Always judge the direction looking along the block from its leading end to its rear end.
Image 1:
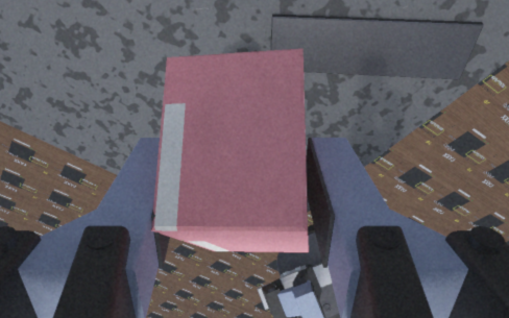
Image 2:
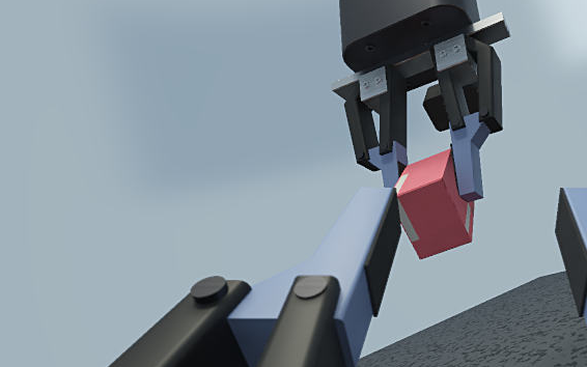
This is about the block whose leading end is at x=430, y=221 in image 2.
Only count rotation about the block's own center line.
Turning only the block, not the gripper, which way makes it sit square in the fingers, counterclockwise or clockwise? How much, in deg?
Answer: clockwise, 1.4 degrees
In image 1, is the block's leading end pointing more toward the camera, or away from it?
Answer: away
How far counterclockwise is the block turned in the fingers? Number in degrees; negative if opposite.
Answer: +1.4
